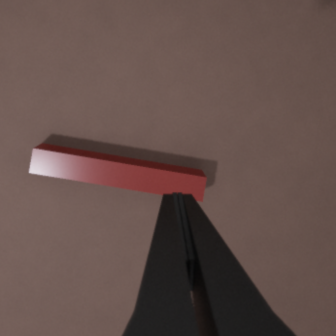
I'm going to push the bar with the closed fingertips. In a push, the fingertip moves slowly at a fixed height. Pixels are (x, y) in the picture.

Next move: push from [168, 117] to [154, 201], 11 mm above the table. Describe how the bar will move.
It slides, and turns clockwise by about 30° (seen from above).
